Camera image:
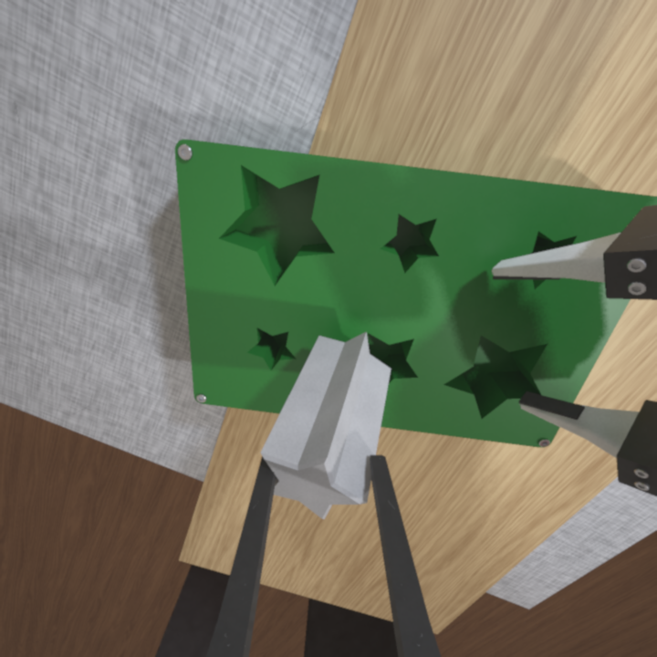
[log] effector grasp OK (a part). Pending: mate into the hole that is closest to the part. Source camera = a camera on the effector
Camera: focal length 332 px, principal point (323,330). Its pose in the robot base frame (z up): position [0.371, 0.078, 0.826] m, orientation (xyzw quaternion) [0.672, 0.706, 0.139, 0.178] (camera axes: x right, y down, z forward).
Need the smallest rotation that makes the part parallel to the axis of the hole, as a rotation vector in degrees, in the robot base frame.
[-12, -9, 0]
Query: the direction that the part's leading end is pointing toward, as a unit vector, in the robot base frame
[-0.16, 0.21, -0.97]
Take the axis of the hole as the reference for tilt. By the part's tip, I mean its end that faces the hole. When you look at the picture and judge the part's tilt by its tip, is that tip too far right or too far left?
The tip is too far right.
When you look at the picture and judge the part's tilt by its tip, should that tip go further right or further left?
The tip should go further left.
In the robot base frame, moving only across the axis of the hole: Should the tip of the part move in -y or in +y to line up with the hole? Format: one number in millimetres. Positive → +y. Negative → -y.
21.0
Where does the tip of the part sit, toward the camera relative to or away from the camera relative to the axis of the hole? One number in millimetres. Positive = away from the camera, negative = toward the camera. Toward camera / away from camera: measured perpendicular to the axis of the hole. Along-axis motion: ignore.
-12.0
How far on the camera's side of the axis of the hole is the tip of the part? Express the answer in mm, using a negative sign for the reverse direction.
12.0
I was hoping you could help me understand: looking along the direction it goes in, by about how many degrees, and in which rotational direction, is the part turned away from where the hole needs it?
21° counterclockwise
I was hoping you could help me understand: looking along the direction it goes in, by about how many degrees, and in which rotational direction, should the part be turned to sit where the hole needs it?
21° clockwise
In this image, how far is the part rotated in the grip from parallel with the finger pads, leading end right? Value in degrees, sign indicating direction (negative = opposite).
16
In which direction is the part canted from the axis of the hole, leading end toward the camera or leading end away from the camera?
toward
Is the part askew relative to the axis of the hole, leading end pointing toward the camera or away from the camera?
toward
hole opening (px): (384,363)
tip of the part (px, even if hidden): (350,359)
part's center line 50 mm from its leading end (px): (326,430)
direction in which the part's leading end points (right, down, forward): [0.27, -0.55, 0.79]
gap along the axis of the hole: 12.1 mm
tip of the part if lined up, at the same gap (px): (387,374)
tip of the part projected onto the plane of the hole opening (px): (350,348)
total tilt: 15°
